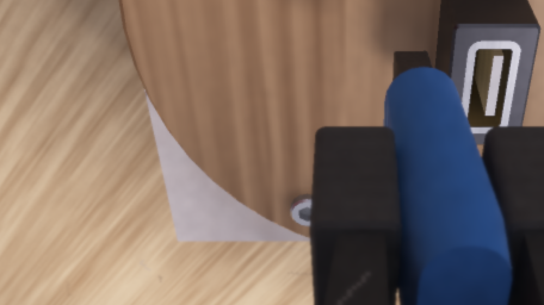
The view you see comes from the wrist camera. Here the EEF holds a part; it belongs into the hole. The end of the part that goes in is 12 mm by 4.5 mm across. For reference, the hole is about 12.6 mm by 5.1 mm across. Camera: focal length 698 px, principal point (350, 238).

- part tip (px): (408, 92)
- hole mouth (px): (488, 89)
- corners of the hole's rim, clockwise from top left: (476, 48), (513, 48), (500, 127), (466, 127)
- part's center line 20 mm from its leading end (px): (426, 169)
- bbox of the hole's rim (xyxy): [466, 48, 513, 127]
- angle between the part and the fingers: 8.4°
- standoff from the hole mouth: 0.39 cm
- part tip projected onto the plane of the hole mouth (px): (406, 78)
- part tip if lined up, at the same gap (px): (492, 103)

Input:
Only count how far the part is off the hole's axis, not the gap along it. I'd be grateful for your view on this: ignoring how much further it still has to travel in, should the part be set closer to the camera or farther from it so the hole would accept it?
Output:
farther

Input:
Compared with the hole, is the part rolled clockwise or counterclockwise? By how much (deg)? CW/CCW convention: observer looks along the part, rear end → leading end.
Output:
0.0°

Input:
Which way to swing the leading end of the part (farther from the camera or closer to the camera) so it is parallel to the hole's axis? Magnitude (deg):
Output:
3.6° closer

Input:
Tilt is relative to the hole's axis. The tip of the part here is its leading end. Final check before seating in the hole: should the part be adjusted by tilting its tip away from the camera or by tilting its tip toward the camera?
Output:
It should be adjusted by tilting its tip 3.6° toward the camera.
